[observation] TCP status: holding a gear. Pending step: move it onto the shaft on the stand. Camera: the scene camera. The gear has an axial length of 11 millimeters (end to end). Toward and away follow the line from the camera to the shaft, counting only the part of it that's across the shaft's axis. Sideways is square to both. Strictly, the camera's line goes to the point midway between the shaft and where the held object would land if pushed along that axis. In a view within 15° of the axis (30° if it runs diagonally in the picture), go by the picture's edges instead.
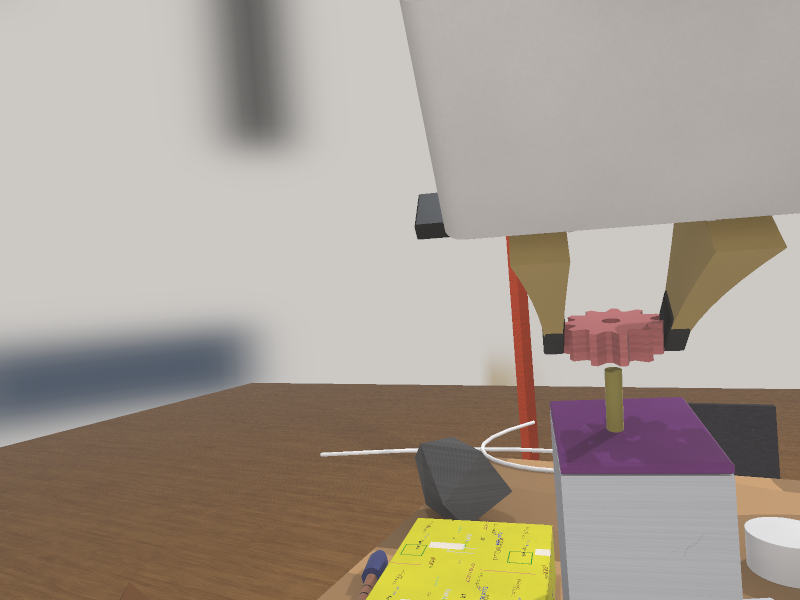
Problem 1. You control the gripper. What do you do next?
It's lined up and straight, so slide it straight on.
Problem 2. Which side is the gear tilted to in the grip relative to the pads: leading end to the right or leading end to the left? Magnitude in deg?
2° right
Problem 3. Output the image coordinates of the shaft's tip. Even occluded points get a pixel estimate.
(613, 369)
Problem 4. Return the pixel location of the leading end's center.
(612, 350)
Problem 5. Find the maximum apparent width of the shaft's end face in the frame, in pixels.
18
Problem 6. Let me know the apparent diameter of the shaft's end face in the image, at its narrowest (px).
6
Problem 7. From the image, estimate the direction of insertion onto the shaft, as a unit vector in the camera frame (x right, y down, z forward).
[0.12, 0.97, 0.22]
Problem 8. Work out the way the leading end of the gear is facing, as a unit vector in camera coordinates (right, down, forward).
[0.14, 0.97, 0.21]
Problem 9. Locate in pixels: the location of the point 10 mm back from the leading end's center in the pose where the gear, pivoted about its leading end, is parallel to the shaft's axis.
(611, 324)
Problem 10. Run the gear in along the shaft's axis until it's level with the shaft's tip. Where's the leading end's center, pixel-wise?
(613, 369)
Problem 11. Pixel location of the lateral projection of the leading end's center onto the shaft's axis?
(612, 350)
